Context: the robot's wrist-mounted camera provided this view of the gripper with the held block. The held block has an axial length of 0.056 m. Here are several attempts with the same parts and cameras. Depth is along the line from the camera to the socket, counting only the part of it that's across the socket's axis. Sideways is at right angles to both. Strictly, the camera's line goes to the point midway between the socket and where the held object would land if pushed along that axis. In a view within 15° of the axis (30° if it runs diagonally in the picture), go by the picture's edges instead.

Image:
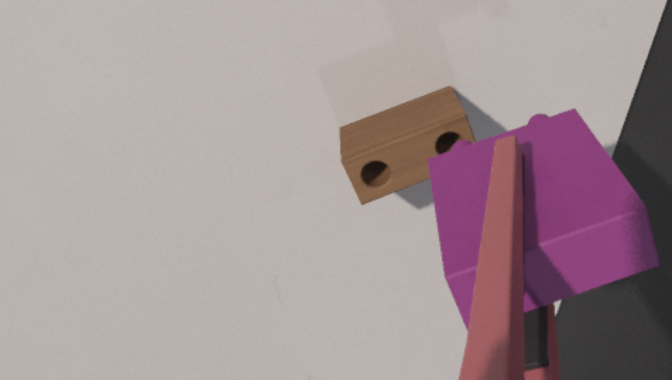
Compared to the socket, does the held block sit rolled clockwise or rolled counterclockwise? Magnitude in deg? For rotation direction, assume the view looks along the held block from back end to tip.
1° clockwise

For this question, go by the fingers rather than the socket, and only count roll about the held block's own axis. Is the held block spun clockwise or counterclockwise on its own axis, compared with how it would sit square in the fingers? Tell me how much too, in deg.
0°
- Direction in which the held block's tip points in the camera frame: [-0.17, -0.42, 0.89]

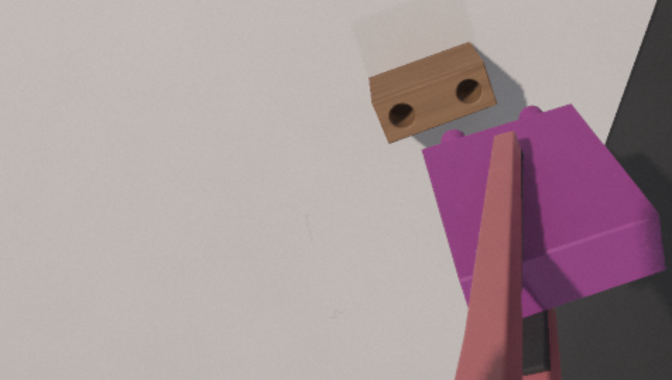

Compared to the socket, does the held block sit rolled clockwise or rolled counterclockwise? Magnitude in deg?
4° clockwise

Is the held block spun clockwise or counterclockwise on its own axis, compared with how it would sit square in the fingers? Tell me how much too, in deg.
4° clockwise
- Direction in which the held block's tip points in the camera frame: [-0.24, -0.47, 0.85]

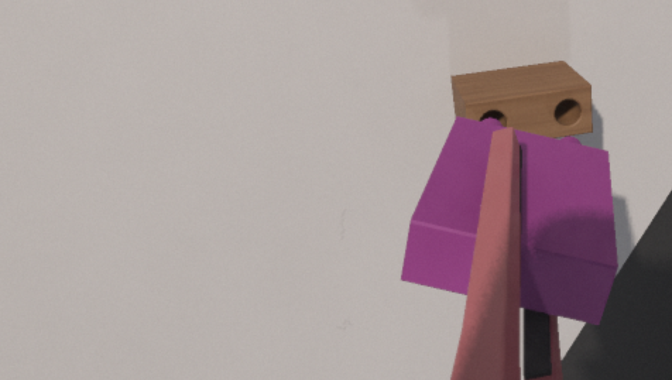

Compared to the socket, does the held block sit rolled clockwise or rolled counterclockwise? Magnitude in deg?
16° clockwise

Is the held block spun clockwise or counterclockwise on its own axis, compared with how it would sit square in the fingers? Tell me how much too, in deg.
28° clockwise
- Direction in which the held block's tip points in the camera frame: [0.09, -0.43, 0.90]

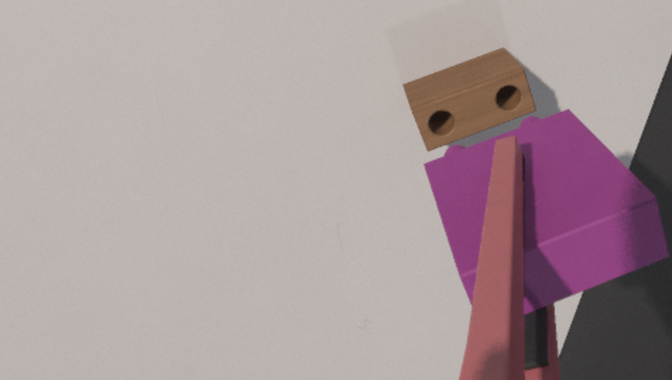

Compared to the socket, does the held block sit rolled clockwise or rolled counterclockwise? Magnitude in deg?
0°

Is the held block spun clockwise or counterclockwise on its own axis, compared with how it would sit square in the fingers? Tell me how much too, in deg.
0°
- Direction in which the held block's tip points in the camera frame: [-0.23, -0.39, 0.89]

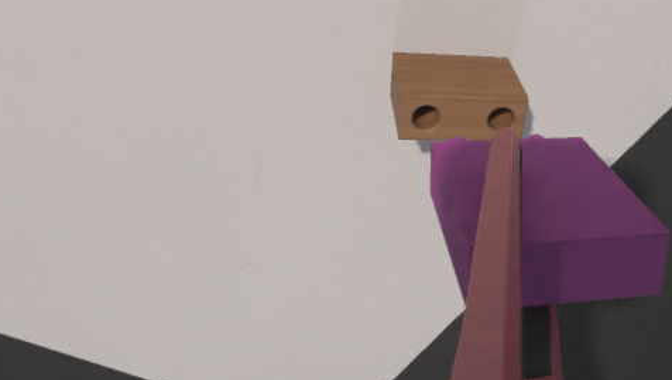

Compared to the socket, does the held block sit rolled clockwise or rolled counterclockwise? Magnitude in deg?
4° counterclockwise

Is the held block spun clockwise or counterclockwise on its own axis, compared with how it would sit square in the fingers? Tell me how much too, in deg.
20° clockwise
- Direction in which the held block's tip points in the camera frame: [-0.23, -0.39, 0.89]

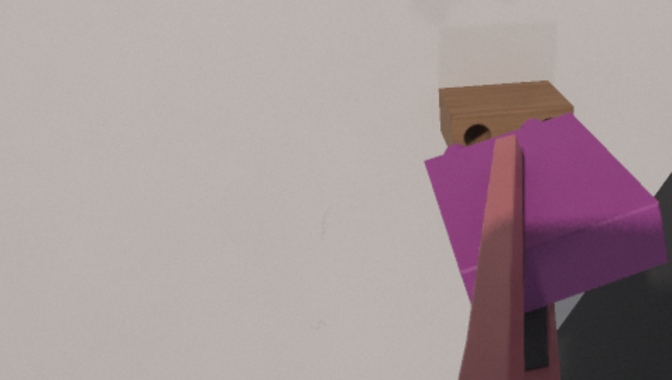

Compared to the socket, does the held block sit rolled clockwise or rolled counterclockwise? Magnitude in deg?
14° counterclockwise

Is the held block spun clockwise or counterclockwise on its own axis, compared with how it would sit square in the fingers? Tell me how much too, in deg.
3° clockwise
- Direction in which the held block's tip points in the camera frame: [-0.23, -0.39, 0.89]
